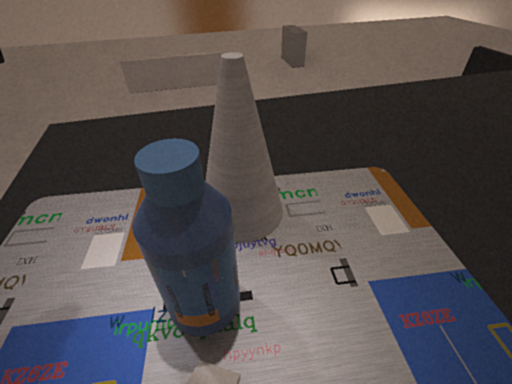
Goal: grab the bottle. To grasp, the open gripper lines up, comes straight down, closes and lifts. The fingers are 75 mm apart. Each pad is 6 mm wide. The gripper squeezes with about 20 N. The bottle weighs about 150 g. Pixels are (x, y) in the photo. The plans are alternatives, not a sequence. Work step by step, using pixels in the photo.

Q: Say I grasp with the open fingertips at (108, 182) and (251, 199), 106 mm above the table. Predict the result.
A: Way in: clear.
The fingers overlap it by 21 mm from their tips.
Width at the pads: 27 mm
Once gripped, the pads press on it head-on.
Weight: about 150 g
Center of mass: (193, 255), 1 mm horizontally from the middle of where it's gripped
The pads can hold that.
Answer: It's held firmly, and lifts cleanly.

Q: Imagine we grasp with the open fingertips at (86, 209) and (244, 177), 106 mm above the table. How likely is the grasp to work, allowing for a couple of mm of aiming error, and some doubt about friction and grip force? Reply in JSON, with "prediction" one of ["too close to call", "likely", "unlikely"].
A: Way in: clear.
The fingers overlap it by 21 mm from their tips.
Width at the pads: 28 mm
Once gripped, the pads press on it head-on.
Weight: about 150 g
Center of mass: (193, 255), 1 mm horizontally from the middle of where it's gripped
The pads can hold that.
Answer: {"prediction": "likely"}

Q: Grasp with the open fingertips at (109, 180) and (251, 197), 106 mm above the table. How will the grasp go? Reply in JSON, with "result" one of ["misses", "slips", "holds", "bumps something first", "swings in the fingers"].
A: Way in: clear.
The fingers overlap it by 21 mm from their tips.
Width at the pads: 27 mm
Once gripped, the pads press on it head-on.
Weight: about 150 g
Center of mass: (193, 255), 2 mm horizontally from the middle of where it's gripped
The pads can hold that.
Answer: {"result": "holds"}

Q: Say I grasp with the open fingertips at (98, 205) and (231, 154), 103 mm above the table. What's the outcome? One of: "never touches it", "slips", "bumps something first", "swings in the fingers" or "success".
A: Way in: clear.
The fingers overlap it by 24 mm from their tips.
They meet a corner or a slope.
That's too steep for friction to hold.
Answer: slips

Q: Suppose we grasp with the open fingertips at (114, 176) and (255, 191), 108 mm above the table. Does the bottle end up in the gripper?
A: Way in: clear.
The fingers overlap it by 19 mm from their tips.
Width at the pads: 27 mm
Once gripped, the pads press on it about 5° from head-on.
Weight: about 150 g
Center of mass: (193, 255), 4 mm horizontally from the middle of where it's gripped
The pads can hold that.
Answer: Yes

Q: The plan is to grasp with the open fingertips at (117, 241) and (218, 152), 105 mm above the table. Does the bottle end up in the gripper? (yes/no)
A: Way in: clear.
The fingers overlap it by 22 mm from their tips.
Width at the pads: 28 mm
Once gripped, the pads press on it about 15° from head-on.
Weight: about 150 g
Center of mass: (193, 255), 2 mm horizontally from the middle of where it's gripped
The pads can hold that.
Answer: yes
